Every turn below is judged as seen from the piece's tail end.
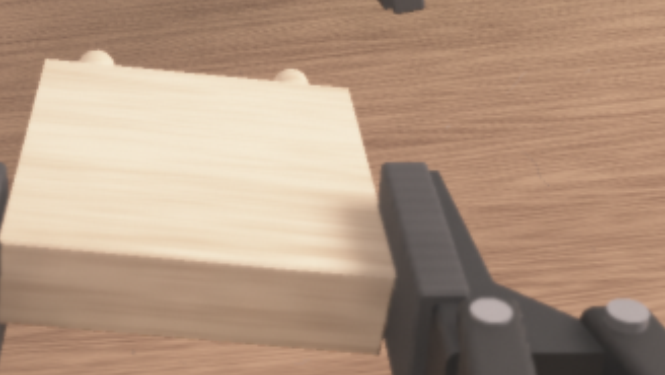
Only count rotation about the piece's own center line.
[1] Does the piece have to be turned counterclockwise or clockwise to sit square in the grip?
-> Counterclockwise
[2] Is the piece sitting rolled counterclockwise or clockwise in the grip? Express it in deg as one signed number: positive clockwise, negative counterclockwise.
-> 6
